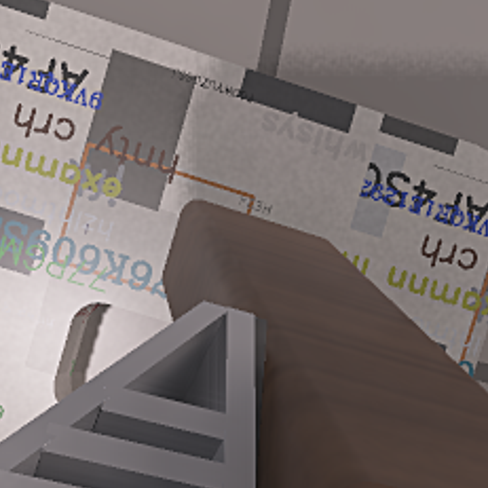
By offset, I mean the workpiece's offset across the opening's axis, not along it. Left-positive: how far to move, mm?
13 mm
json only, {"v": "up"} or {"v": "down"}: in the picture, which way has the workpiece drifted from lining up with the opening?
{"v": "up"}
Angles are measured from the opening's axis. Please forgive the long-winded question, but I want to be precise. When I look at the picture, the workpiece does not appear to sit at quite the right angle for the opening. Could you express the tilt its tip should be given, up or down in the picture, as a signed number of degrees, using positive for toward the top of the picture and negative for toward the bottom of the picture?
-14°
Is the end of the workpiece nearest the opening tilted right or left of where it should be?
left
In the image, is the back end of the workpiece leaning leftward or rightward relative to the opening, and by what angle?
Rightward, 8°
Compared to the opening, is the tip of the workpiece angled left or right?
Left.
